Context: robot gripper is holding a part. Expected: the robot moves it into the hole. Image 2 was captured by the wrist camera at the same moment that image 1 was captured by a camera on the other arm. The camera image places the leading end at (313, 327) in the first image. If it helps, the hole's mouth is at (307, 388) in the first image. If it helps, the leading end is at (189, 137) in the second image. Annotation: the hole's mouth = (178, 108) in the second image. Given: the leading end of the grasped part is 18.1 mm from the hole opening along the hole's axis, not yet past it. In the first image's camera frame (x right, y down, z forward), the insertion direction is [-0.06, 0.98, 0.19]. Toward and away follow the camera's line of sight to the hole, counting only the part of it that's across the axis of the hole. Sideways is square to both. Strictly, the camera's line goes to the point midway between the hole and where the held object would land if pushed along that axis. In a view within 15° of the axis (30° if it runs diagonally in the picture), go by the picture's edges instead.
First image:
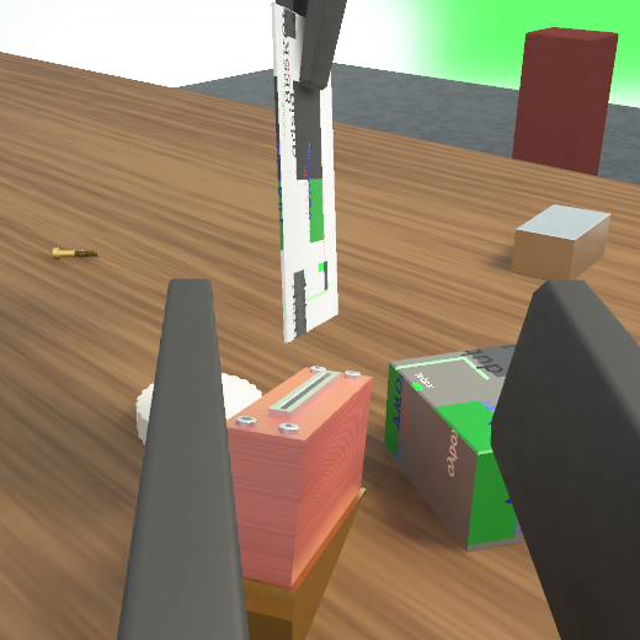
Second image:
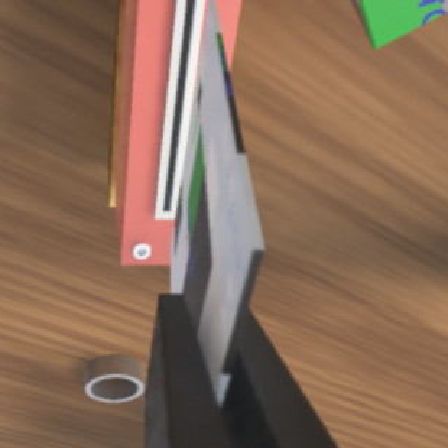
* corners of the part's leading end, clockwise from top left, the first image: (285, 342), (334, 315), (337, 315), (289, 342)
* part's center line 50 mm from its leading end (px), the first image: (307, 151)
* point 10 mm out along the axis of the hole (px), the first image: (310, 355)
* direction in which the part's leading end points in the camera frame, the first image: [0.06, 0.98, 0.16]
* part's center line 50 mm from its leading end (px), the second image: (194, 270)
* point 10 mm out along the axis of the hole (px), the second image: (184, 124)
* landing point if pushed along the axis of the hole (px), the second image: (178, 107)
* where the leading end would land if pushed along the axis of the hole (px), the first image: (307, 388)

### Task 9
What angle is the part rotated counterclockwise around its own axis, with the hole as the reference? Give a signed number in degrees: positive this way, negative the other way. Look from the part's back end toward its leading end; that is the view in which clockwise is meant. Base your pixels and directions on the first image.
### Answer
-1

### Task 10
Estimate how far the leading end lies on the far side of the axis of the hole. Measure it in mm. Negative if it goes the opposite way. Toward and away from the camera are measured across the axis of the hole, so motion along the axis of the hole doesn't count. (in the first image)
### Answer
0

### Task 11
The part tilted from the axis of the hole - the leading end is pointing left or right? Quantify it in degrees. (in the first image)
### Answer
right, 7 deg

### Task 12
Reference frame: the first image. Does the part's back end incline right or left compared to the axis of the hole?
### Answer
left
